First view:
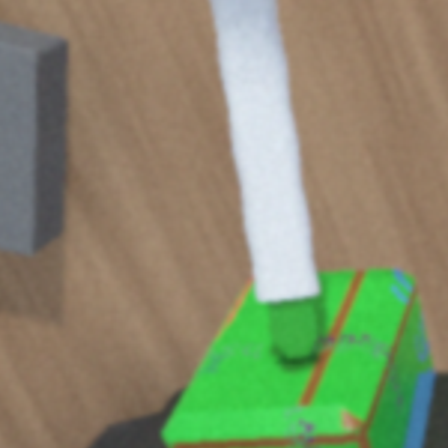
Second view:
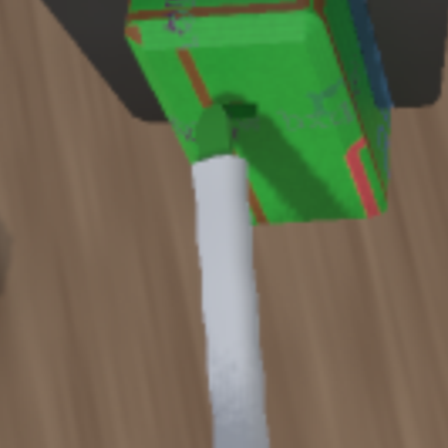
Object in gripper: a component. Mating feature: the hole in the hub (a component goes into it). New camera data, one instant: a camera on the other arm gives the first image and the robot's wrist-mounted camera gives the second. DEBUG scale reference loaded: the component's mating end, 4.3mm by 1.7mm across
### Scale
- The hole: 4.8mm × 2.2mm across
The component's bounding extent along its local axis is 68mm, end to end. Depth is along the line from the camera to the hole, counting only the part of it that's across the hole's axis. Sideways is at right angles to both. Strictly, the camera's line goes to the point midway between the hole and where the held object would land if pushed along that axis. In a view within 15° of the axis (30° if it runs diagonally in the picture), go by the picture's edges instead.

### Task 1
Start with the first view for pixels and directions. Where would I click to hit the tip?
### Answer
[297, 356]
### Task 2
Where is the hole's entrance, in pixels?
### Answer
[298, 358]
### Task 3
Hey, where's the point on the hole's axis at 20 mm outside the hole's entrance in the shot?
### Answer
[247, 180]
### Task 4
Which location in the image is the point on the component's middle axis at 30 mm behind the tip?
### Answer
[250, 45]
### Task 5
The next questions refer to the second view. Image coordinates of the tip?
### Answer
[214, 106]
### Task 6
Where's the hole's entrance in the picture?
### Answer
[237, 111]
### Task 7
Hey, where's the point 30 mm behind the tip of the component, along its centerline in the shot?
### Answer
[237, 396]
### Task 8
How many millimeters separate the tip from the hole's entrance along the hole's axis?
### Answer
2 mm
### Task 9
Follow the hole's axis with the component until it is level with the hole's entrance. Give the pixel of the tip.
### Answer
[216, 90]
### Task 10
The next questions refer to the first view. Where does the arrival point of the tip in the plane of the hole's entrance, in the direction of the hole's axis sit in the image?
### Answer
[302, 373]
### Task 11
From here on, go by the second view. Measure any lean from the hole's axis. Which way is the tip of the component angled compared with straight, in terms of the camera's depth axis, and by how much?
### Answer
Toward the camera, 20°
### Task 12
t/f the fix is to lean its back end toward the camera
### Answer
true
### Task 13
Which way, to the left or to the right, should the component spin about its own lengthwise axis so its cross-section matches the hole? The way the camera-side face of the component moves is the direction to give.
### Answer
Right
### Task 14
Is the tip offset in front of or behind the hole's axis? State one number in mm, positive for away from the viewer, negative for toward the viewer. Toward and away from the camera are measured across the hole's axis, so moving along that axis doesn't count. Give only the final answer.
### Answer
-2
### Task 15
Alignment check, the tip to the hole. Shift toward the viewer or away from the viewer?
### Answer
Away
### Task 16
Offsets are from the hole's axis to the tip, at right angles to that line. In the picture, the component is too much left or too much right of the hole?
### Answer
Too much left
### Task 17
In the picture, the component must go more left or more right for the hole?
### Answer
More right
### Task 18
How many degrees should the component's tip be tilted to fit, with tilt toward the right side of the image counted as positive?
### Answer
9°
